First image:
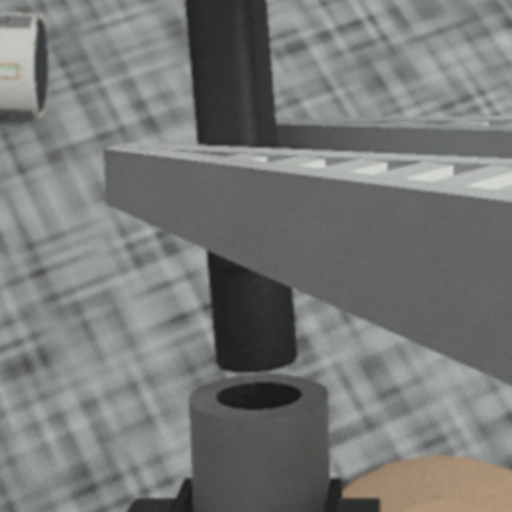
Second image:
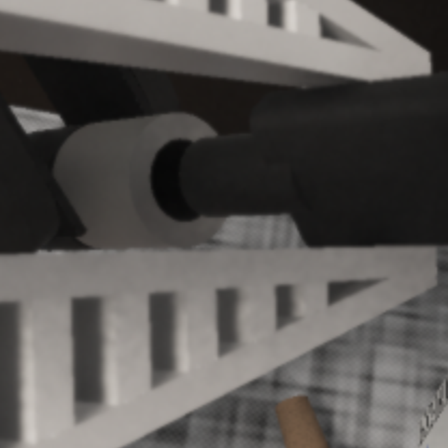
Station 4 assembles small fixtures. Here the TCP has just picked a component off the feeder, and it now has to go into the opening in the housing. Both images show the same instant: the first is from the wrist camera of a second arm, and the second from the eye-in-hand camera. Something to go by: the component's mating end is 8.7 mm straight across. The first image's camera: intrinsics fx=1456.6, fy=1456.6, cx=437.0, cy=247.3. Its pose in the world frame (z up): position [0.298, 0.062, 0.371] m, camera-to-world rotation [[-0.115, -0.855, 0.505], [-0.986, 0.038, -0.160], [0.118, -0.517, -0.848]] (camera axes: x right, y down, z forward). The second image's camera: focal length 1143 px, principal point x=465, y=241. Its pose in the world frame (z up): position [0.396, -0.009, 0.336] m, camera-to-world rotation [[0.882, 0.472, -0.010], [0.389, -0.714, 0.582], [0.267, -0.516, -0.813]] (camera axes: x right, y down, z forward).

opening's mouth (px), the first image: x=259, y=395
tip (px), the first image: x=257, y=362
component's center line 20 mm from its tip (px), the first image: x=241, y=175
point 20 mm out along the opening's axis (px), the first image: x=253, y=211
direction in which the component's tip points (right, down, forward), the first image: [0.06, 0.98, 0.19]
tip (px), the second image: x=207, y=177
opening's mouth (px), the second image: x=183, y=180
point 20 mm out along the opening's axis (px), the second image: x=319, y=169
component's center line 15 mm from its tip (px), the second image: x=317, y=170
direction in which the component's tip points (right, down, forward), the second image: [-0.86, 0.02, 0.52]
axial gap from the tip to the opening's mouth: 3.7 mm
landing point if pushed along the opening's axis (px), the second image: x=183, y=179
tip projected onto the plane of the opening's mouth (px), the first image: x=258, y=395
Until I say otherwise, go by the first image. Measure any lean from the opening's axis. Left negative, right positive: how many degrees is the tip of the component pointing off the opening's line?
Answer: 3°
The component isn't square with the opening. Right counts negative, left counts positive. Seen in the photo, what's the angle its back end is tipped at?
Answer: 3°
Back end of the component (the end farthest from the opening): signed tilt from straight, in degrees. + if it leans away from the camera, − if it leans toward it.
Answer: 3°
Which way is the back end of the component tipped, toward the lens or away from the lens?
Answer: Away from the lens
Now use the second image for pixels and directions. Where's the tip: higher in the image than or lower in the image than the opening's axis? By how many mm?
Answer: 0.1 mm higher
